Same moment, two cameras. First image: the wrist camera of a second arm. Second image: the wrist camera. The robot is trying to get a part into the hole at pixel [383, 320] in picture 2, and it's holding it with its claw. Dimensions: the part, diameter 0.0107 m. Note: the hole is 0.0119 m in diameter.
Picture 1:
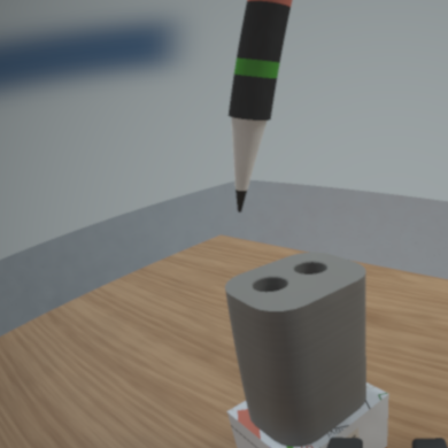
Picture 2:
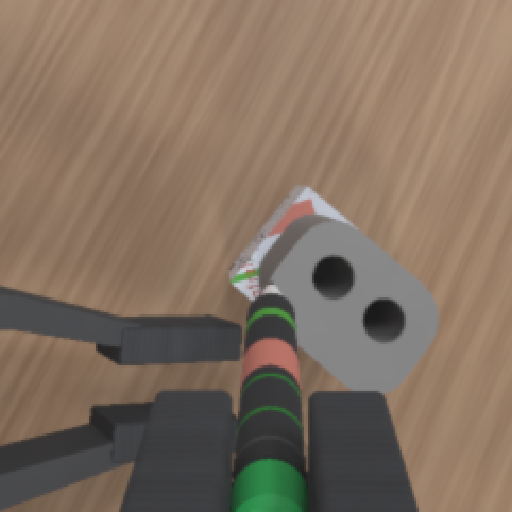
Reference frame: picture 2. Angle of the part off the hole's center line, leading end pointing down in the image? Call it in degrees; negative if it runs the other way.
-10.3
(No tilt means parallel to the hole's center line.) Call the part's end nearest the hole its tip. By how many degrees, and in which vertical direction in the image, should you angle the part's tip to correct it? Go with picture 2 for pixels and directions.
10.3° down
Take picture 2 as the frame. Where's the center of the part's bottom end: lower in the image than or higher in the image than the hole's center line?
higher
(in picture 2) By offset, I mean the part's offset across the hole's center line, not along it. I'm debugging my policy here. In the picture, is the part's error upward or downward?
Upward
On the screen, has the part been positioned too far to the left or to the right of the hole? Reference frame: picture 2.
It has been positioned too far to the left.
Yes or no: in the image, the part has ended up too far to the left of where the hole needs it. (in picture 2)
Yes
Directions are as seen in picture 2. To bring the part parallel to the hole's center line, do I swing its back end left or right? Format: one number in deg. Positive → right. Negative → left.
3.4
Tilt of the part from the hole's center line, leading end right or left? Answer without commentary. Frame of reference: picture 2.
right
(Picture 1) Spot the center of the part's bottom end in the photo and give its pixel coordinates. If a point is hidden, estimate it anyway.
(239, 211)
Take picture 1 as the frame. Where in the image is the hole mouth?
(310, 267)
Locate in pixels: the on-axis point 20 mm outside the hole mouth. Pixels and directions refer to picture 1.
(308, 212)
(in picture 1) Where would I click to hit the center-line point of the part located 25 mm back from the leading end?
(249, 116)
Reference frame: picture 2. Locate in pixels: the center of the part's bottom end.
(271, 283)
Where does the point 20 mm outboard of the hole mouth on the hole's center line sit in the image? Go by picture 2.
(398, 332)
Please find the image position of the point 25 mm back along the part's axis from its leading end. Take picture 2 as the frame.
(271, 317)
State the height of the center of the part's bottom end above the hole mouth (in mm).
30
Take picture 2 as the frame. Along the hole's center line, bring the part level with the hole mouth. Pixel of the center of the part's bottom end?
(265, 271)
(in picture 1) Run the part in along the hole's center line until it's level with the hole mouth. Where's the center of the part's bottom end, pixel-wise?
(250, 311)
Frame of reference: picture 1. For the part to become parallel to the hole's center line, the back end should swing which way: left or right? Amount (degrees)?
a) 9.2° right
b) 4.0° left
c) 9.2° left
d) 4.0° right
c
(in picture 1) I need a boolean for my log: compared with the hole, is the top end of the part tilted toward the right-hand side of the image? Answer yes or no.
yes
